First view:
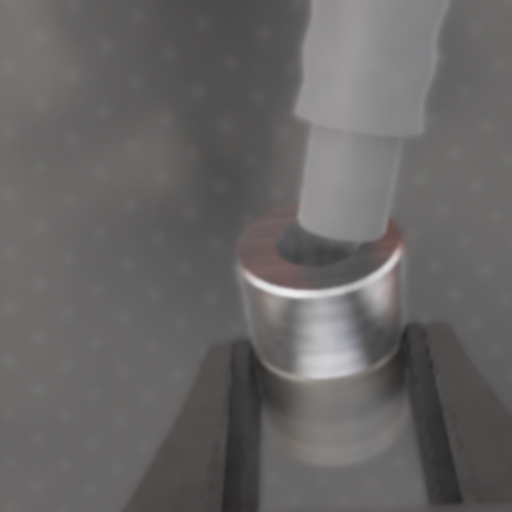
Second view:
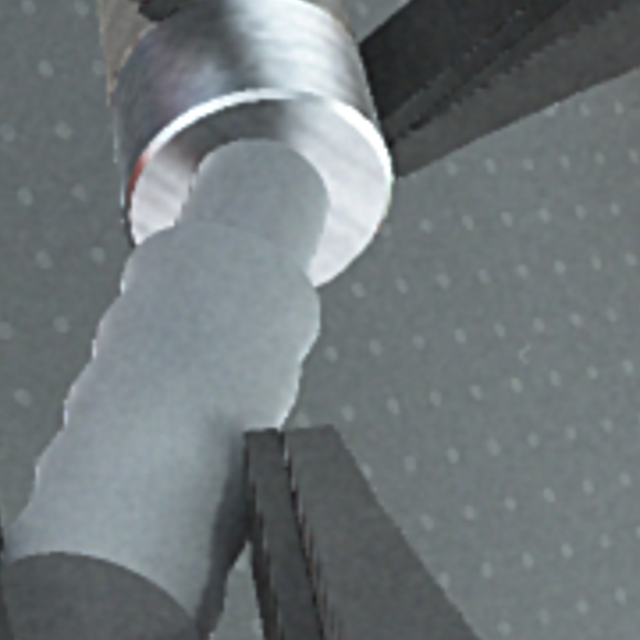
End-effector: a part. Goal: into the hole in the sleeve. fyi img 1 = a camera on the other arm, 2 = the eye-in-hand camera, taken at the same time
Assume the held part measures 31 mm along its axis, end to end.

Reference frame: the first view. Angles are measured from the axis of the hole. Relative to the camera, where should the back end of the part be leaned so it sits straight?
Toward the camera
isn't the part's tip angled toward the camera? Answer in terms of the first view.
yes
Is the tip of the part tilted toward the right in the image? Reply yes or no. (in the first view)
no
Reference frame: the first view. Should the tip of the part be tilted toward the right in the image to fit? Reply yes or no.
yes
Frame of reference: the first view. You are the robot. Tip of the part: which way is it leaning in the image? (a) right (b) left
b
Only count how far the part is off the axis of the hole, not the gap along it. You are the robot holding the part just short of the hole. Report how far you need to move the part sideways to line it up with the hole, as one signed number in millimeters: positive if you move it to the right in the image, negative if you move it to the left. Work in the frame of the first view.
-2 mm
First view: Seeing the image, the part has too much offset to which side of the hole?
The right
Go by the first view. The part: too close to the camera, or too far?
Too close
